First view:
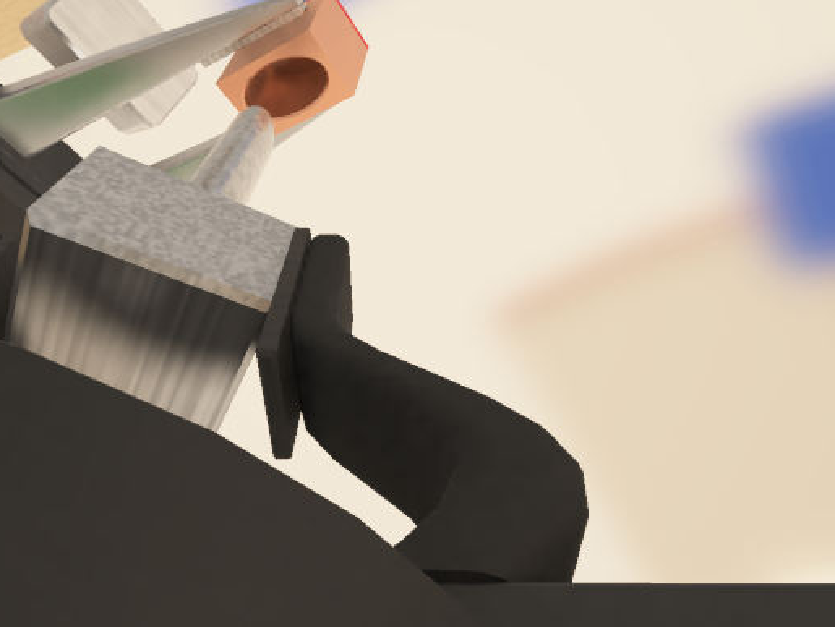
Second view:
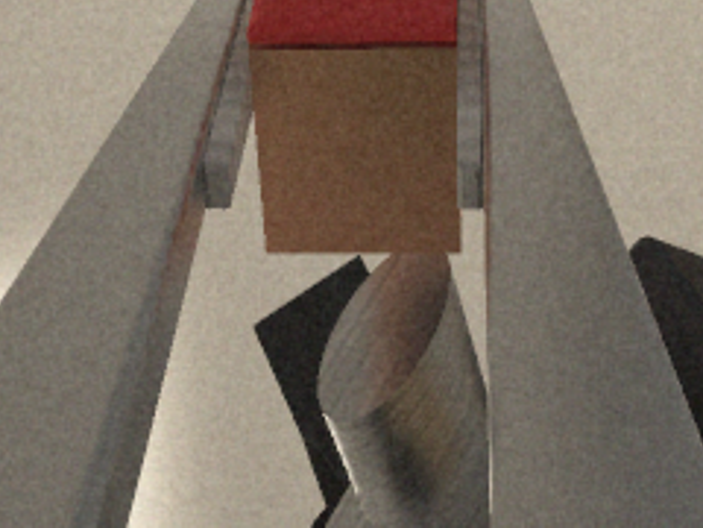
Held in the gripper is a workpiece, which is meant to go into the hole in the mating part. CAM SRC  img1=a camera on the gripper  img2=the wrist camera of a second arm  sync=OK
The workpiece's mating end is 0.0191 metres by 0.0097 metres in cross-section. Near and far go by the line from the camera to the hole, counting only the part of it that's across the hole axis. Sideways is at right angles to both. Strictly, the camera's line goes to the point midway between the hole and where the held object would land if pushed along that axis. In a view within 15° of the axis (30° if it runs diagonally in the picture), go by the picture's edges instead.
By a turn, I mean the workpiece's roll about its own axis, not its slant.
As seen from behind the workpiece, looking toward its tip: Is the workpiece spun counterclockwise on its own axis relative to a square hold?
No
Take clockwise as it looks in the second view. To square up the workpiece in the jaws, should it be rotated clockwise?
Yes
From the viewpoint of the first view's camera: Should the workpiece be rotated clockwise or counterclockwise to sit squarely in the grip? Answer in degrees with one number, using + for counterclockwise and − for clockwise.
26
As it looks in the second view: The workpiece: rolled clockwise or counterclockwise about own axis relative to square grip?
Counterclockwise
